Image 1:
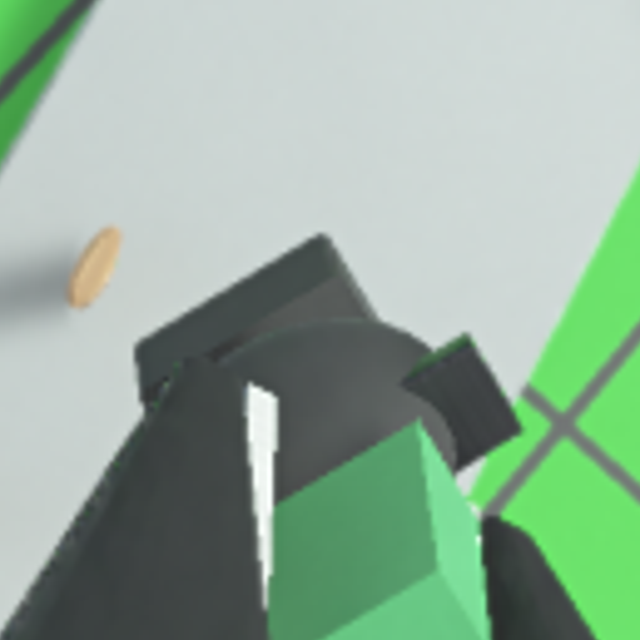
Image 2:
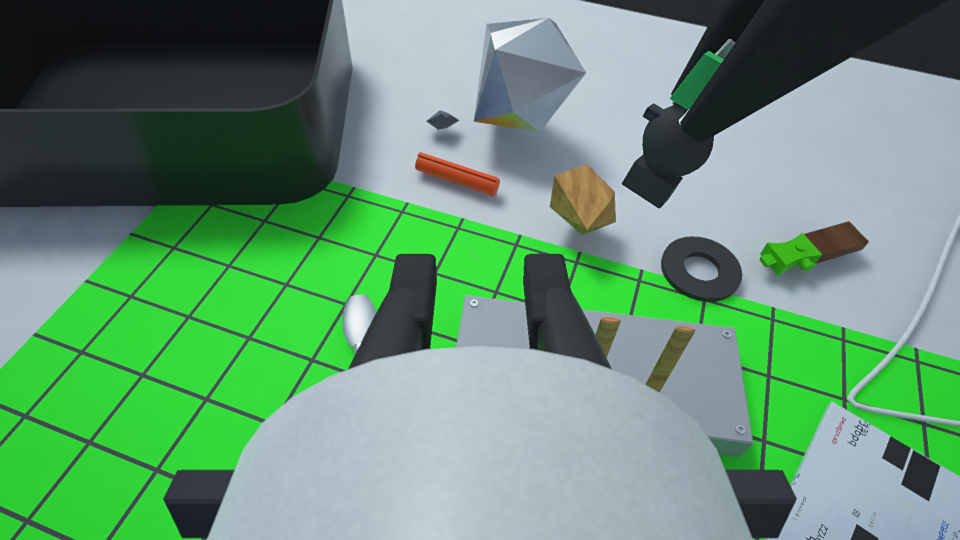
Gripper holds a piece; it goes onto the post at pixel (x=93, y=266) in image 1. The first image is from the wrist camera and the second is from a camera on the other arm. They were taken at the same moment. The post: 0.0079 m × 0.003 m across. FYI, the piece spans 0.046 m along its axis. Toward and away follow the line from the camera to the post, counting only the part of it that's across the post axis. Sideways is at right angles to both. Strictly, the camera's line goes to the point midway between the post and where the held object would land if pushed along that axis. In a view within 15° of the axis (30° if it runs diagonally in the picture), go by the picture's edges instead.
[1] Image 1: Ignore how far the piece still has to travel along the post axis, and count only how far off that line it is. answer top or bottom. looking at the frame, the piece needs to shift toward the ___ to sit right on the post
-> top
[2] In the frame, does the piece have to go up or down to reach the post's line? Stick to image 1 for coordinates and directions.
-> It has to go up in the frame.
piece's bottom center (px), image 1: (264, 347)
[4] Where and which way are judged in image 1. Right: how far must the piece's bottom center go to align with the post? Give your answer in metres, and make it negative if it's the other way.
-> -0.0116
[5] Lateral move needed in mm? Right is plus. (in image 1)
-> -11.6 mm
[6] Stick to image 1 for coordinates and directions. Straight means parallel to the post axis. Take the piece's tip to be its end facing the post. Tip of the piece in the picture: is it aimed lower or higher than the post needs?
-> higher
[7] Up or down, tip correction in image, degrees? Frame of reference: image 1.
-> Down 20°
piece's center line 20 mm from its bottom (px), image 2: (677, 141)
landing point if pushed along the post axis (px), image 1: (226, 340)
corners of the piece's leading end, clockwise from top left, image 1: (128, 344), (324, 227), (399, 351), (205, 467)
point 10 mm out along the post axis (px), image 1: (93, 263)
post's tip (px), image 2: (611, 319)
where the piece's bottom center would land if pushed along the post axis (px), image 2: (610, 291)
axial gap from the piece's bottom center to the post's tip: 0.0567 m
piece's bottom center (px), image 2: (644, 191)
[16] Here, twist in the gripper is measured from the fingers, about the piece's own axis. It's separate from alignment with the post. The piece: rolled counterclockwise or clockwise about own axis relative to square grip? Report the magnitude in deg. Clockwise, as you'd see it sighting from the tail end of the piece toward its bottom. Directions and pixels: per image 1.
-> clockwise, 29°
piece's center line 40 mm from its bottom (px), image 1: (336, 622)
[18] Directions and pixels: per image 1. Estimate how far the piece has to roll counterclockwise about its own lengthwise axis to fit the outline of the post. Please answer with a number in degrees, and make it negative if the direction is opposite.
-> 29
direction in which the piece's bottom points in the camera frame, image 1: [-0.11, -0.14, 0.98]
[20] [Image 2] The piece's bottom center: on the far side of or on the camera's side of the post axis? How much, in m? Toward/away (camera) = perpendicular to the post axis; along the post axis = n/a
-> far side, 0.0127 m
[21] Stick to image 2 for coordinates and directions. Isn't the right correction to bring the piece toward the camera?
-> Yes
